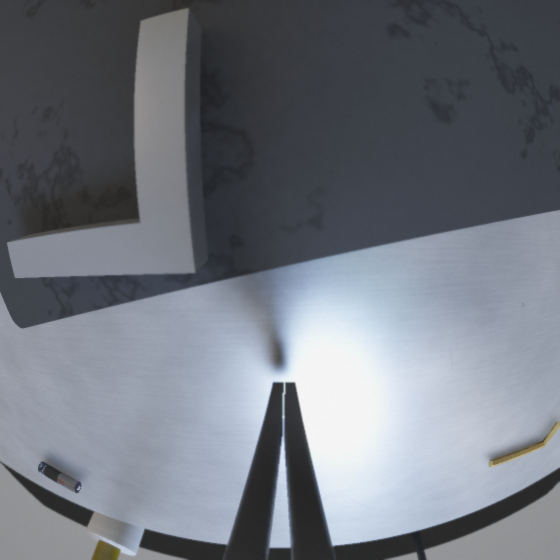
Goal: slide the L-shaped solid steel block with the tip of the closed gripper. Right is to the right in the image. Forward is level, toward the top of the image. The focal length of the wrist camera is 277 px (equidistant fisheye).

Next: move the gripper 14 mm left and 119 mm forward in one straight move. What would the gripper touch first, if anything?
Nothing

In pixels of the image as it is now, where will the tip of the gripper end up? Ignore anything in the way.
(237, 44)

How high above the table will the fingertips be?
7 mm
